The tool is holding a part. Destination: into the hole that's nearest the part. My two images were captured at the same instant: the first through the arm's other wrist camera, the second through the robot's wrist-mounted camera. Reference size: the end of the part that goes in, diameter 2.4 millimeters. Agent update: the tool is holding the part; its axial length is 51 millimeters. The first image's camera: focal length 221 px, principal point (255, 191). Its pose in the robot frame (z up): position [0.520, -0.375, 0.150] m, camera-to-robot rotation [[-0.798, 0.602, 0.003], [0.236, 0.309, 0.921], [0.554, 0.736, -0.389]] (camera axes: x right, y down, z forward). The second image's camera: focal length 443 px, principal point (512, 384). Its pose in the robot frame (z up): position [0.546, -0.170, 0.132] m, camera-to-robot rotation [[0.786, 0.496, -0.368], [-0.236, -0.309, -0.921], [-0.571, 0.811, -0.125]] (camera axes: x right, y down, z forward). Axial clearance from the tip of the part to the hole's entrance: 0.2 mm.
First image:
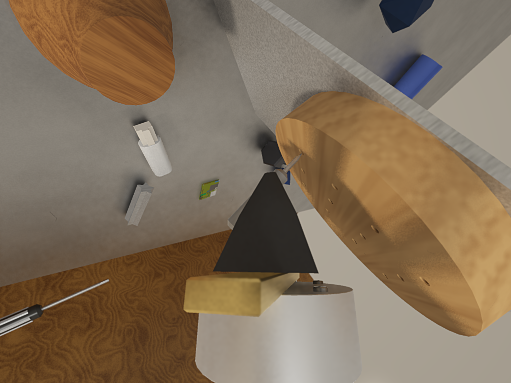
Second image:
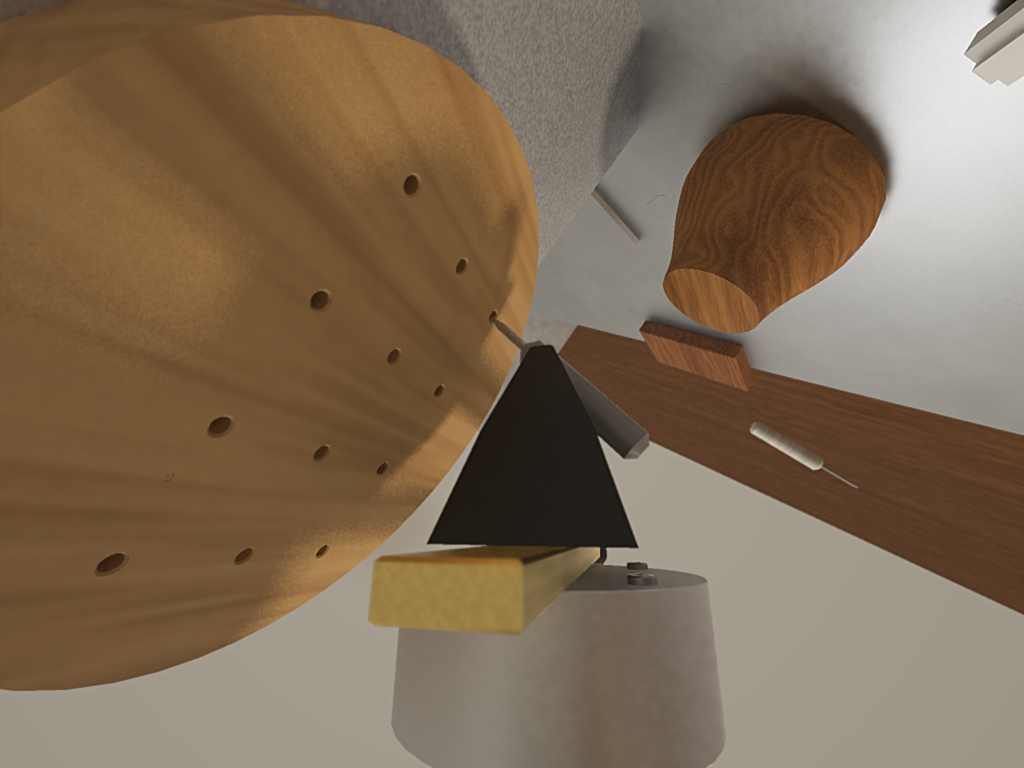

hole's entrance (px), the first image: (301, 151)
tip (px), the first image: (301, 153)
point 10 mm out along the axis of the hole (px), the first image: (285, 163)
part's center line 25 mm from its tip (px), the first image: (267, 189)
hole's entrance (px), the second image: (493, 317)
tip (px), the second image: (491, 318)
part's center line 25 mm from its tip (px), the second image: (558, 377)
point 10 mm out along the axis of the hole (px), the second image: (523, 334)
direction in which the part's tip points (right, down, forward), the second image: [-0.67, -0.64, 0.38]
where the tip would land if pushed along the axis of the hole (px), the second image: (491, 318)
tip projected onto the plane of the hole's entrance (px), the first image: (302, 153)
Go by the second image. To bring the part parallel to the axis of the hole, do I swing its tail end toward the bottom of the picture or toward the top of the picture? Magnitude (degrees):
10° up
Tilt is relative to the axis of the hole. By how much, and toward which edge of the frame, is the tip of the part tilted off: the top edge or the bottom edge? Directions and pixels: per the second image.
10° toward the top edge
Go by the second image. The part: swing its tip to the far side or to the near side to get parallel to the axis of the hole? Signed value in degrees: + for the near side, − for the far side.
2
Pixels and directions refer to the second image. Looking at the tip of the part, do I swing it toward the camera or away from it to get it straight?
Toward
